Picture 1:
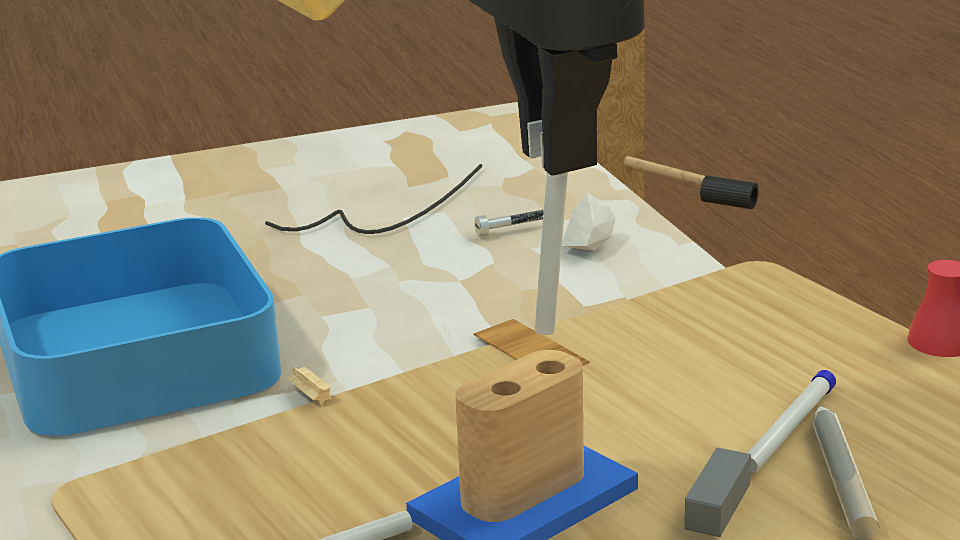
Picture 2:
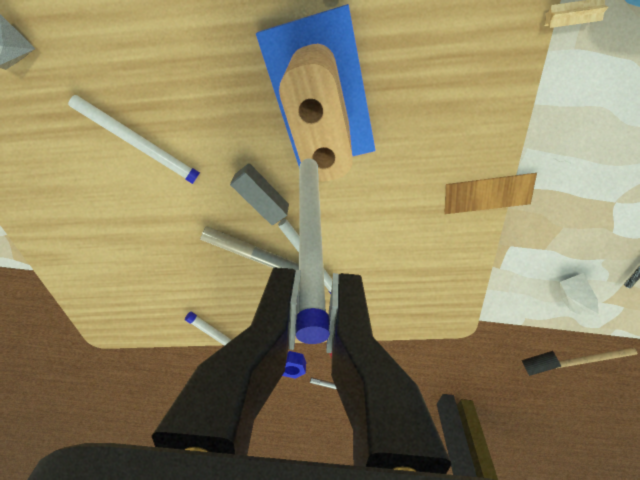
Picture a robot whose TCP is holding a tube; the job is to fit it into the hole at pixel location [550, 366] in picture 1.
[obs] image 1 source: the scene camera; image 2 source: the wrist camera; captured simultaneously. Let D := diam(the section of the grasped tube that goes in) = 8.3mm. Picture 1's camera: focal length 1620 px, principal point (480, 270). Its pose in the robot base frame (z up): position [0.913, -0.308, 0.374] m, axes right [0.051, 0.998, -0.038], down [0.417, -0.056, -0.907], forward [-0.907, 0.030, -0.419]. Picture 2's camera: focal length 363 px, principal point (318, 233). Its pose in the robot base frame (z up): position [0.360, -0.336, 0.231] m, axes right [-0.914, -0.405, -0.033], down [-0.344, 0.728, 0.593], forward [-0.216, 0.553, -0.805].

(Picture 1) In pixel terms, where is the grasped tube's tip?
(544, 331)

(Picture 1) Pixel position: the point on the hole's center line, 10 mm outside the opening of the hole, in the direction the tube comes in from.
(549, 345)

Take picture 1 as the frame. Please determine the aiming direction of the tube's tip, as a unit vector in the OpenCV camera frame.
[-0.06, 0.95, 0.30]

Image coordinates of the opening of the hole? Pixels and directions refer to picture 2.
(323, 158)

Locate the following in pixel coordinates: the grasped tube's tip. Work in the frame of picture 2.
(308, 165)

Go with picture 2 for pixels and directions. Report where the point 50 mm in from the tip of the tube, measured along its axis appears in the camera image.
(310, 244)

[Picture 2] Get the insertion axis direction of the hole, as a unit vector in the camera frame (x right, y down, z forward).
[0.03, -0.59, 0.80]

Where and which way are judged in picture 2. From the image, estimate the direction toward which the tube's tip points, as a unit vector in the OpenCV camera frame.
[-0.03, -0.70, 0.71]

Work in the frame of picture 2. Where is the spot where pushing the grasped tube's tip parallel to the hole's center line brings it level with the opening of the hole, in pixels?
(310, 147)

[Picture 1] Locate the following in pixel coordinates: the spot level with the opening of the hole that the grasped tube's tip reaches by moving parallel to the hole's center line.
(545, 376)

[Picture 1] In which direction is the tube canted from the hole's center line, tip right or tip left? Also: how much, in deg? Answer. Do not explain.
left, 6 deg

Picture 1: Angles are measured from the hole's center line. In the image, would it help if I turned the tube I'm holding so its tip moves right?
Yes

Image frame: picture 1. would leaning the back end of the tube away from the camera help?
no

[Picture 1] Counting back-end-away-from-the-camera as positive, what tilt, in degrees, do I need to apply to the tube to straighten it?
-7 degrees

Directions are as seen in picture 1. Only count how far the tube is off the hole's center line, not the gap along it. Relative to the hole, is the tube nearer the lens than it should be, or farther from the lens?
Nearer

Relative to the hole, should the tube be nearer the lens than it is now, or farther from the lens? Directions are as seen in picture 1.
Farther

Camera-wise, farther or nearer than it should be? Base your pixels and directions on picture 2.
Nearer

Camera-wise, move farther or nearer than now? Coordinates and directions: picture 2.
Farther
